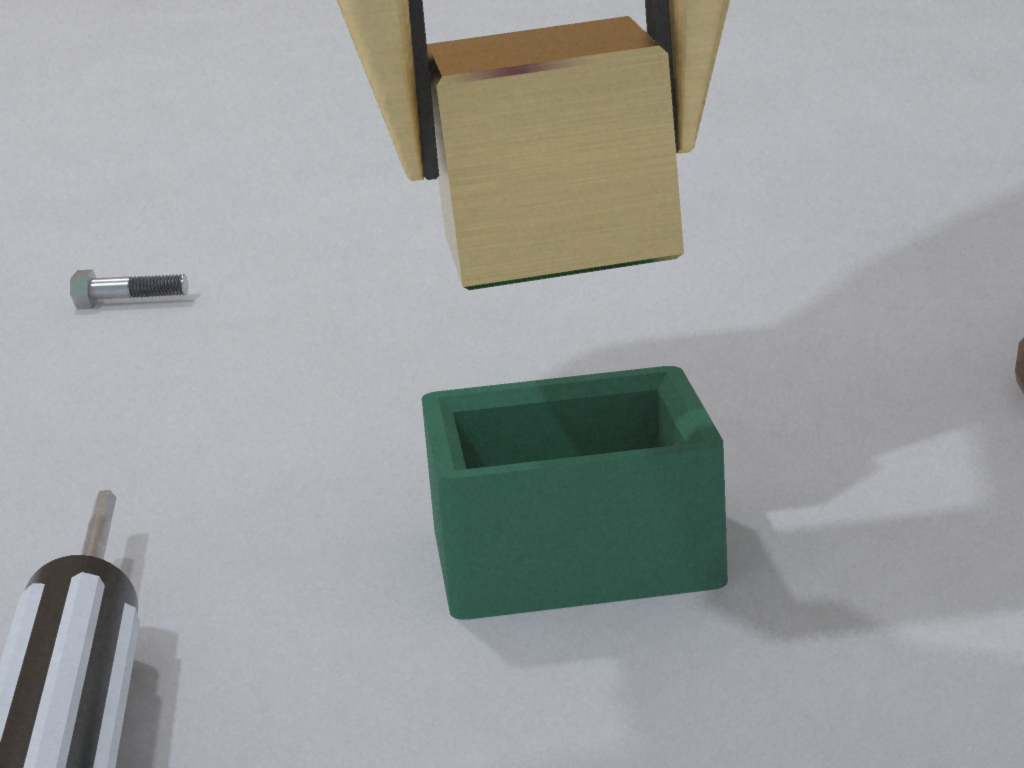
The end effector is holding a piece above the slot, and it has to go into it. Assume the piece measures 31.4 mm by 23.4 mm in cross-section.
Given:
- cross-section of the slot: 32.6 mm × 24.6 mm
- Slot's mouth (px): (566, 418)
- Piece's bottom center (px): (561, 251)
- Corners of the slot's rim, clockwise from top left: (451, 400), (656, 377), (689, 438), (466, 463)
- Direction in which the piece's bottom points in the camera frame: [0.11, 0.92, 0.38]
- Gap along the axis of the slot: 26.7 mm
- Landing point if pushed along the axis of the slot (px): (572, 420)
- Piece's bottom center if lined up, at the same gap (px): (555, 250)
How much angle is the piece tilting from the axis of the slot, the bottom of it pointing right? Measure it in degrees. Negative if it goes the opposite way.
+2
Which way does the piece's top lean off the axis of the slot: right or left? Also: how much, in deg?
2° left
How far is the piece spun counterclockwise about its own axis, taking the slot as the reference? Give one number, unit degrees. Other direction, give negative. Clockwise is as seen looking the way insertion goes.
+1
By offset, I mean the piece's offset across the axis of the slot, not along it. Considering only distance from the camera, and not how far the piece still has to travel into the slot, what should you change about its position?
Move it farther from the camera
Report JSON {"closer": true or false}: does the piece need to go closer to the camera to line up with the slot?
{"closer": false}
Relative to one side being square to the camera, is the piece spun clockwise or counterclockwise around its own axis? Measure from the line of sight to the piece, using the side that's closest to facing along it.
Counterclockwise
